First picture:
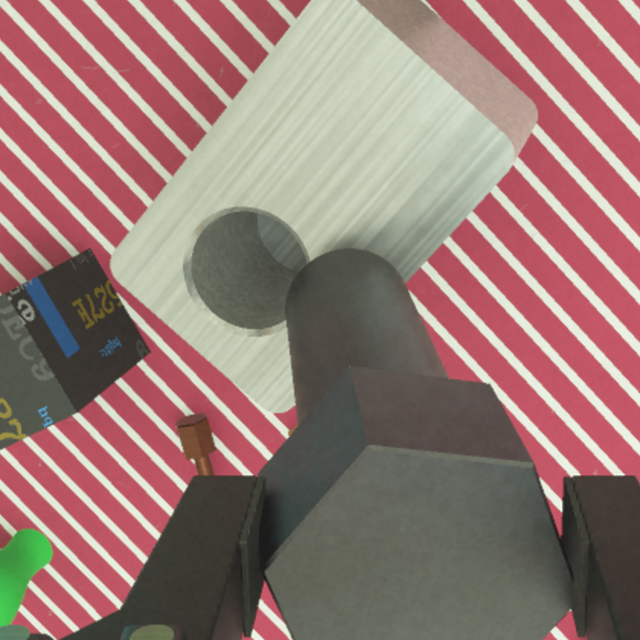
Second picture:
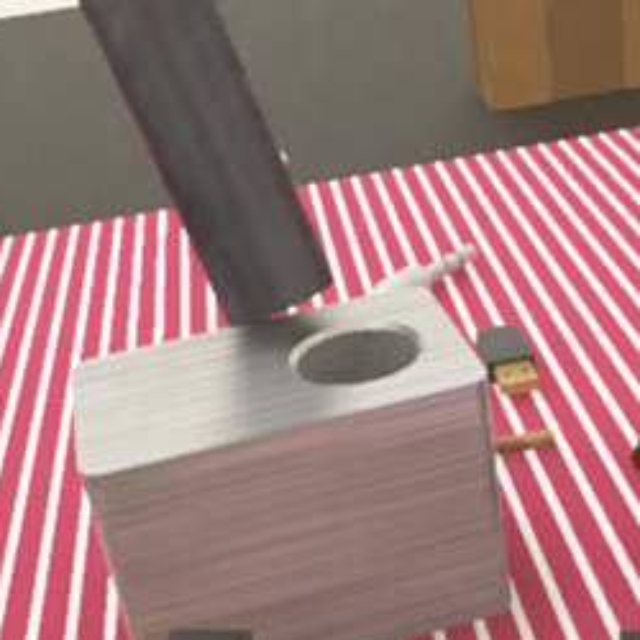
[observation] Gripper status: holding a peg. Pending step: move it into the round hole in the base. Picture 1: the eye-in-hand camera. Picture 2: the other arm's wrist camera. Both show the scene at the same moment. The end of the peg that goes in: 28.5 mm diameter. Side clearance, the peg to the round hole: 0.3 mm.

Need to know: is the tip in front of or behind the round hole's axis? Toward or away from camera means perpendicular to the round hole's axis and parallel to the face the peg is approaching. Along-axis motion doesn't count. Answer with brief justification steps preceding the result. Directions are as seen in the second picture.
The second picture: tip at (281, 301), round hole at (356, 351)
The first picture: tip at (348, 308), round hole at (247, 272)
Let g be the gap along the axis, d the offset away from the second picture's camera, and s the offset to the right in the second picture
s ≈ -15.4 mm
In the second picture it looks 15.1 mm out along the axis: 0.89 g + 0.45 d + 0.01 s = 15.1
In the first picture it looks 20.8 mm across the axis (down is positive): 1.0 d + 0.04 s = 20.8
Solving: g = 6.3 mm, d = 21.4 mm
So: Behind

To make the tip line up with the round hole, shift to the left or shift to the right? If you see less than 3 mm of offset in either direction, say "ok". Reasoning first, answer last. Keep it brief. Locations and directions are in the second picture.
Tip at (281, 301), round hole at (356, 351)
Gap along the axis ≈ 6.3 mm
Pushed straight in, it lands at (286, 324)
Its miss has a component of 64.5 px to the left
Scale that way ≈ 4.2 px/mm
Offset = 64.5 / 4.2 = 15.4 mm
So: Right

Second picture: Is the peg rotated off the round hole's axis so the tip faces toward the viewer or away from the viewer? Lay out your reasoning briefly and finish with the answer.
If it were straight, the peg would be seen about 66° from end-on
It's seen about 80° from end-on
Its rear end leans 80 - 66 = 14° away from the viewer, so its tip points toward the viewer
So: Toward

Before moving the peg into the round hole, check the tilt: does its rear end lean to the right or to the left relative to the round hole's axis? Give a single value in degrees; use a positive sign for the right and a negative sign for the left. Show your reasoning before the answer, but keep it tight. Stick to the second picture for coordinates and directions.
Tip at (281, 301)
50 mm back along its center line: (193, 105)
If it were straight, that would be at (241, 99)
The difference has a component of 50.2 px to the left
At about 4.42 px/mm, that's 50.2 / 4.42 = 11.4 mm
Its rear end leans asin(11.4 / 50) = 13° that way, so its tip points to the right
So: -13
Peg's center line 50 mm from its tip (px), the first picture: (371, 392)
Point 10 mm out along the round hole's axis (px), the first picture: (233, 284)
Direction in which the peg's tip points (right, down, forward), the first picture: [-0.14, -0.29, 0.95]
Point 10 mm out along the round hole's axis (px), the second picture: (350, 313)
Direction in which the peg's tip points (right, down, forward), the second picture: [0.37, 0.88, 0.29]
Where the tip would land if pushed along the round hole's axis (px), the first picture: (354, 300)

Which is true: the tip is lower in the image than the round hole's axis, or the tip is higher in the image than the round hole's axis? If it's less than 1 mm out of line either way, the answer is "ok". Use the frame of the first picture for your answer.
Lower

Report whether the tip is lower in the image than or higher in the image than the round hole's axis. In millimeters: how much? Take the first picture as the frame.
Lower, 5.5 mm
